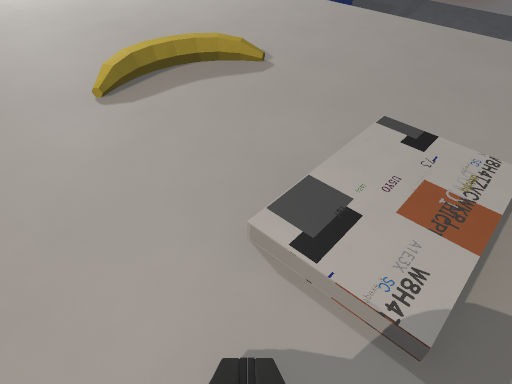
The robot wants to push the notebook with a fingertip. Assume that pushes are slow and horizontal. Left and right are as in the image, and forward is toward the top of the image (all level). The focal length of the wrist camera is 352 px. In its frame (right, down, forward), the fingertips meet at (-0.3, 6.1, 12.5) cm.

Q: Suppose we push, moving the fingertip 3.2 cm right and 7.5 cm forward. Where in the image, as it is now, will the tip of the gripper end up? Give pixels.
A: (312, 214)

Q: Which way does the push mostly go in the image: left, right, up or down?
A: up

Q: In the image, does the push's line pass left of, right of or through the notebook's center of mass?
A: Left of it

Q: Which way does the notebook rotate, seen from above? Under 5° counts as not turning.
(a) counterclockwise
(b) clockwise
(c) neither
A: b

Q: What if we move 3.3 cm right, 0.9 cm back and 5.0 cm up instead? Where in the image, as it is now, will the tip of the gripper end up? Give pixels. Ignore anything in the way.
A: (384, 319)
